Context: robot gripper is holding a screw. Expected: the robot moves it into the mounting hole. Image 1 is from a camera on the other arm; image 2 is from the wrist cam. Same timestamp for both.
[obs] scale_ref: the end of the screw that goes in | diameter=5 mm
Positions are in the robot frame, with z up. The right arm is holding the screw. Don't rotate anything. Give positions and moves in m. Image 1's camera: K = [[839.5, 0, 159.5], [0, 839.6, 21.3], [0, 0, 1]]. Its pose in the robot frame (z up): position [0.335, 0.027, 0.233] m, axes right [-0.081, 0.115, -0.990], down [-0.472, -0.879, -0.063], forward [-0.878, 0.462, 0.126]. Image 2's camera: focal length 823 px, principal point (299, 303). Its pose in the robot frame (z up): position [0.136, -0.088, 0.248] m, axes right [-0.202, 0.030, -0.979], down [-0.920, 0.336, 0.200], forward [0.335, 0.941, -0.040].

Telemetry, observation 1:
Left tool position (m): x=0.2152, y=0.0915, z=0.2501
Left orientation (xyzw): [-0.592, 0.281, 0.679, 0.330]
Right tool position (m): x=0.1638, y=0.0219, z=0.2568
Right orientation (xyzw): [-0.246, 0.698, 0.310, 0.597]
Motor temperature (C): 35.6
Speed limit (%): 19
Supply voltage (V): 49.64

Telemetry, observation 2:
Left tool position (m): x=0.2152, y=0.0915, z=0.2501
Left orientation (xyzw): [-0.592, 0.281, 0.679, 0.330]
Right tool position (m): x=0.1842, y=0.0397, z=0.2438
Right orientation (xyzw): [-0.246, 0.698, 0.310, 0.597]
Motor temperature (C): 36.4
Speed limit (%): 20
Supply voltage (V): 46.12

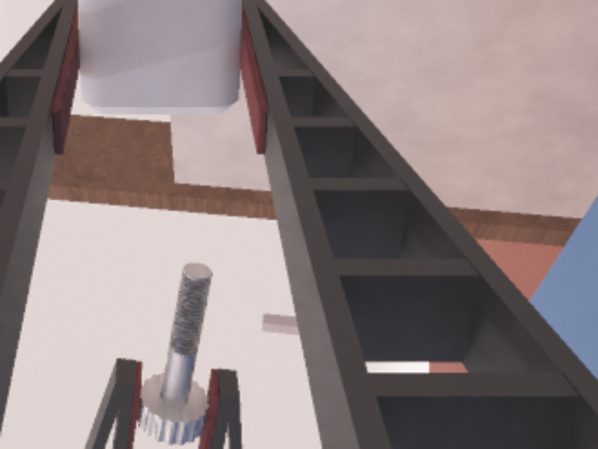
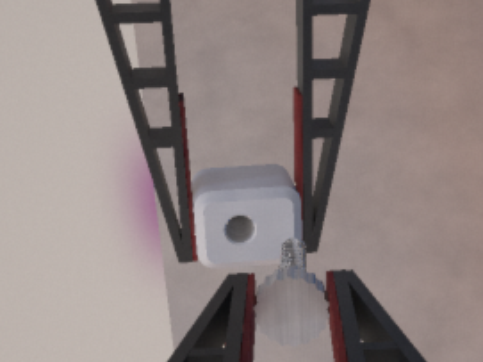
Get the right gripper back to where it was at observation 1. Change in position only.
x=-0.0204, y=-0.0178, z=0.0130

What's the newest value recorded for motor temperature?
36.4 C
